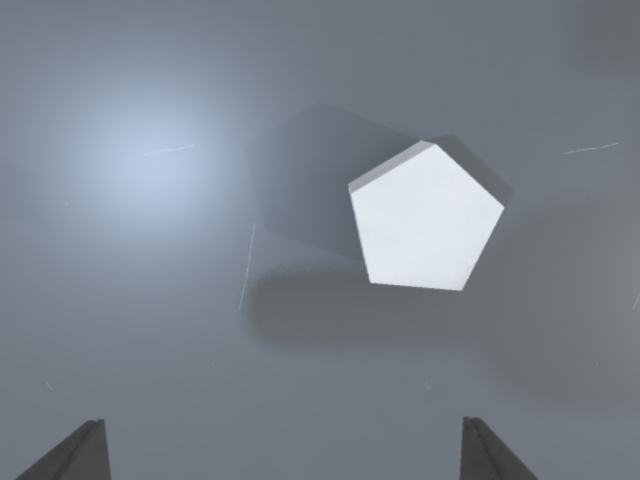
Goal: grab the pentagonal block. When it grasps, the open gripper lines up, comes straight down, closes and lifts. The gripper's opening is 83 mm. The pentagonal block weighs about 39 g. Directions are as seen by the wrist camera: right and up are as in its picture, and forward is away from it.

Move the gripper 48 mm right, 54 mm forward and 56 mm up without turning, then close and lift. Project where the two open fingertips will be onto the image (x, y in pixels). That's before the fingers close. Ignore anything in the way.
(313, 222) and (559, 219)

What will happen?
It's held firmly, and lifts cleanly.

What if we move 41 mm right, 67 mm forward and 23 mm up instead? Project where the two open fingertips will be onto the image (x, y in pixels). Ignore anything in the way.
(296, 314) and (524, 312)

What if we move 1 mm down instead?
(108, 456) and (460, 453)

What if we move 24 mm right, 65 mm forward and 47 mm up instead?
(248, 246) and (479, 244)

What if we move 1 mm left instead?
(103, 451) and (455, 448)

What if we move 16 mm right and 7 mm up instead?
(178, 422) and (530, 419)

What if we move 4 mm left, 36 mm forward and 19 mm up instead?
(142, 341) and (415, 339)
